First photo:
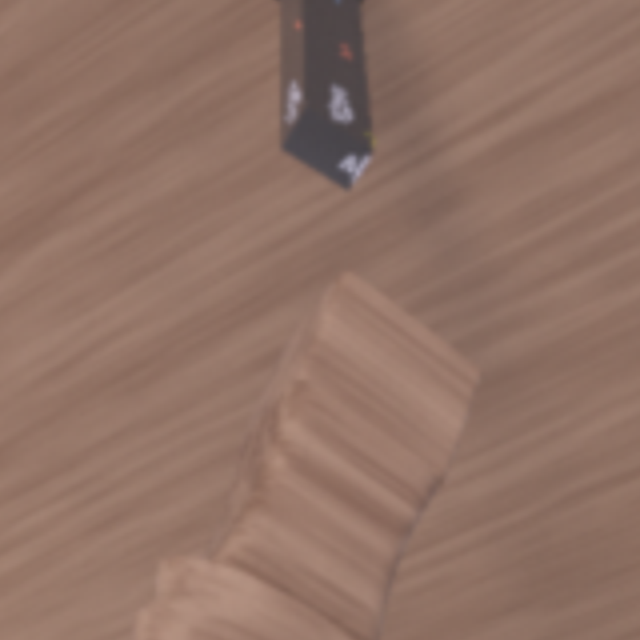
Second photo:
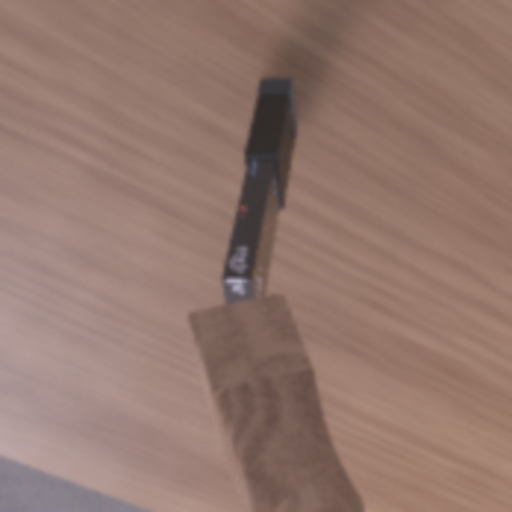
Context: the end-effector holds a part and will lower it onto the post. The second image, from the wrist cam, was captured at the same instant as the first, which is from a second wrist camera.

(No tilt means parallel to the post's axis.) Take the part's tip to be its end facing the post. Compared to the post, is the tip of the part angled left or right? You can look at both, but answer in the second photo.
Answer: Left.

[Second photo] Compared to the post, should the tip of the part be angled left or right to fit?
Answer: Right.

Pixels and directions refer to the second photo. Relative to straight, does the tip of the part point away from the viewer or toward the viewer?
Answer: toward

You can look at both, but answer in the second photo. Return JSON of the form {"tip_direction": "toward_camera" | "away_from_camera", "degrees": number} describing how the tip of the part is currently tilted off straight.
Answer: {"tip_direction": "toward_camera", "degrees": 4}

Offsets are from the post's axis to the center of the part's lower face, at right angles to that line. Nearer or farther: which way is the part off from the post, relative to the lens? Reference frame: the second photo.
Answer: Nearer

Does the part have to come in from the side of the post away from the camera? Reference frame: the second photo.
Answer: No

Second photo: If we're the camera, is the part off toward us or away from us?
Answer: toward us

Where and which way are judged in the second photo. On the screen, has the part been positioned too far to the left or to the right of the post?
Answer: It has been positioned too far to the right.
